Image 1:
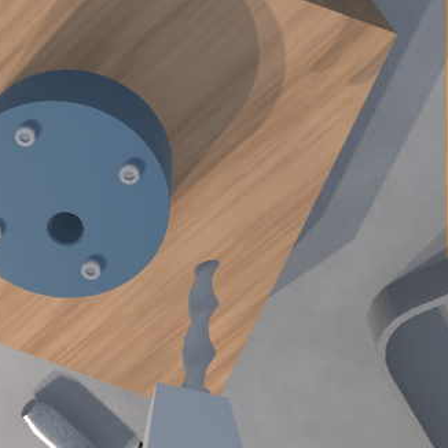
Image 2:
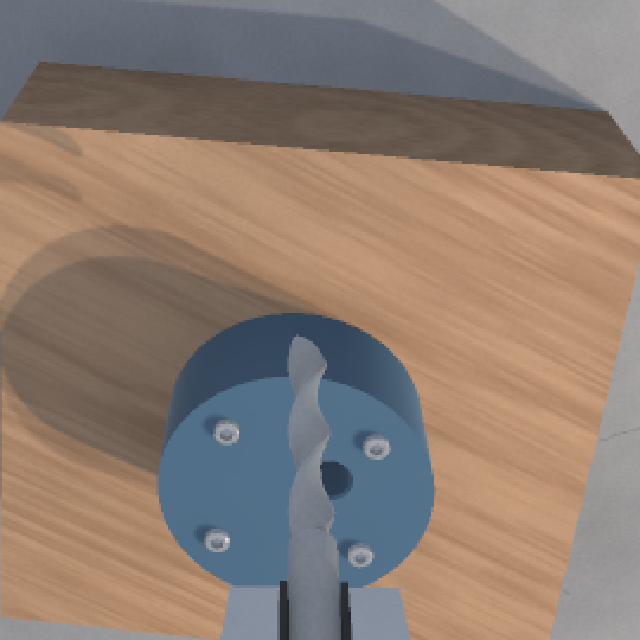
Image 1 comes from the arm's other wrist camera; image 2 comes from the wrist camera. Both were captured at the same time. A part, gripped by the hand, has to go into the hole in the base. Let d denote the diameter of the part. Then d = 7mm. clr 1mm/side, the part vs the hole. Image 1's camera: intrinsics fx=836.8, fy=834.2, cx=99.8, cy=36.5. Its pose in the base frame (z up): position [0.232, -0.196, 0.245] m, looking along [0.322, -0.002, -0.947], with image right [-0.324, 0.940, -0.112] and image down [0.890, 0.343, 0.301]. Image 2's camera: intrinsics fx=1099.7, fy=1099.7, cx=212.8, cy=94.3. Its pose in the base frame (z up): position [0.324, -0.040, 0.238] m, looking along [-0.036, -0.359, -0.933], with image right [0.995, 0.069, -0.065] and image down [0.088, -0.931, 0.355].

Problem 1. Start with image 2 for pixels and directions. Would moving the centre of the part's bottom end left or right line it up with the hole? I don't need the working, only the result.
right

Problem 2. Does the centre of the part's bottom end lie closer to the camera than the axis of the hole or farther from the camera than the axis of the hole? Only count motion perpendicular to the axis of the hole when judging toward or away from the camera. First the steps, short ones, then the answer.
Image 2: leading end at (307, 348), hole at (327, 480)
Image 1: leading end at (206, 267), hole at (66, 228)
Let g be the gap along the axis, d the offset away from image 2's camera, and s the offset to the right in image 2
s ≈ -3.0 mm
In image 2 it looks -22.8 mm out along the axis: 0.64 g + 0.77 d + 0.01 s = -22.8
In image 1 it looks 35.4 mm across the axis (right is positive): -1.0 d + 0.06 s = 35.4
Solving: g = 7.2 mm, d = -35.6 mm
Final answer: closer

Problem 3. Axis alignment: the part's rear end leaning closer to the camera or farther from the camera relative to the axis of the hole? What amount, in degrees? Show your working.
If it were straight, the part would be seen about 34° from end-on
It's seen about 37° from end-on
Its rear end leans 37 - 34 = 3° farther from the camera, so its leading end points closer to the camera
Final answer: 3° farther

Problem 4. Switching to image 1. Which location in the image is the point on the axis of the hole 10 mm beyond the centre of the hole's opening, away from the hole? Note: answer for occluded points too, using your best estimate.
(59, 249)

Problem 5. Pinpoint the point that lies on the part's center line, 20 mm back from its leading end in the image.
(202, 316)

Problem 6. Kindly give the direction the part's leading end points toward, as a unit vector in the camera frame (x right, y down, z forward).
[0.17, -0.29, 0.94]

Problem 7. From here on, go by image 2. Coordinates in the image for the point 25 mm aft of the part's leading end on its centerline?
(309, 444)

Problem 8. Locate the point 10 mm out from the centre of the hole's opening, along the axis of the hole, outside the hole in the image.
(329, 516)

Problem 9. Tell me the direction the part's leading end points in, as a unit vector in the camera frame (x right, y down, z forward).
[0.06, -0.41, 0.91]

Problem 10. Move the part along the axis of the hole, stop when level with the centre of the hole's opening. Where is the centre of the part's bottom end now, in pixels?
(306, 327)

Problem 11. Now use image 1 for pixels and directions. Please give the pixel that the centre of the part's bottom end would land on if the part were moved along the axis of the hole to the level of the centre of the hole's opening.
(206, 251)

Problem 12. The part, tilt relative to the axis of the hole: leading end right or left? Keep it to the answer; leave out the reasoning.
right

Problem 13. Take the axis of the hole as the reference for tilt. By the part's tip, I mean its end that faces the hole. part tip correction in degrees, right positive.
-3
